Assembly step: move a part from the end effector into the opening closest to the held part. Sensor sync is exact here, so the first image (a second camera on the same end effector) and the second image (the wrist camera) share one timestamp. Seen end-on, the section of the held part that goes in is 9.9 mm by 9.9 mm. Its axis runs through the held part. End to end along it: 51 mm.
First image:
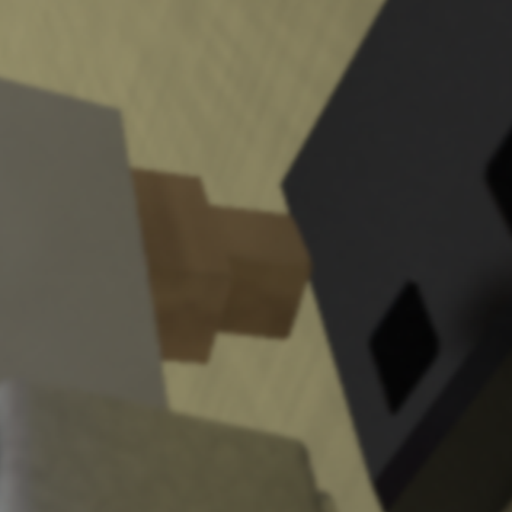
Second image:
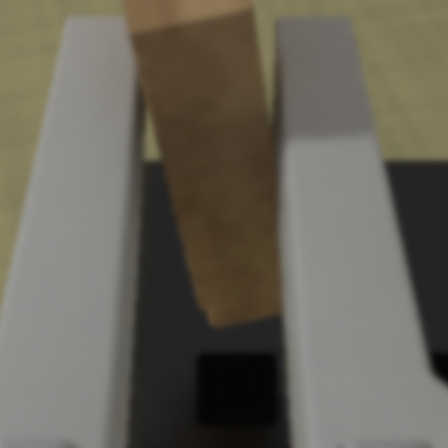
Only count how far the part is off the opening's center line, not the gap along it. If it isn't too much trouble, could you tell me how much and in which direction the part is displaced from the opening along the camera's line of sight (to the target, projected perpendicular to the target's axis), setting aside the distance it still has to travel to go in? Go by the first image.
3.6 mm away from the camera
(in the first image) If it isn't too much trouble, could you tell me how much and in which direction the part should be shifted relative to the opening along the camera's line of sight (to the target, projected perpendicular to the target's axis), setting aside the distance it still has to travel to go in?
3.6 mm toward the camera
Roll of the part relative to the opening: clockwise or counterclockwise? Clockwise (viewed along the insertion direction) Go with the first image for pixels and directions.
Counterclockwise
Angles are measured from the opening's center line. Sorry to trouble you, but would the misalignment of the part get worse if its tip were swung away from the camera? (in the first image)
No
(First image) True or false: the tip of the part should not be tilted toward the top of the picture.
True
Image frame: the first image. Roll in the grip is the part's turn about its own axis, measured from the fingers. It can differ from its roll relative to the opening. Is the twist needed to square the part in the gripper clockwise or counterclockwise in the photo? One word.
clockwise
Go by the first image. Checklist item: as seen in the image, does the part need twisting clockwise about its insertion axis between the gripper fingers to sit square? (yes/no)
Yes
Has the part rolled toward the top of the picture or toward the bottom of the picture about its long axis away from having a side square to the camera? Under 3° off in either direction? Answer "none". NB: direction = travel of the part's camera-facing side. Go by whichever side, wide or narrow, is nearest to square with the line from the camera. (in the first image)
Down
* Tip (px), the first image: (289,276)
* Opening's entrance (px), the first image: (402,345)
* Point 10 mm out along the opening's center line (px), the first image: (313,325)
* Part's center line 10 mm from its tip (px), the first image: (196,265)
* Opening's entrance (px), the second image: (237,387)
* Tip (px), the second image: (245,289)
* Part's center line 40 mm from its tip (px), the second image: (194,40)
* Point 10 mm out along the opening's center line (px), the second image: (238,337)
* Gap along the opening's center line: 11.8 mm
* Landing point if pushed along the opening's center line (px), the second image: (244,349)
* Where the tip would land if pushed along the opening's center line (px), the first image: (392,300)
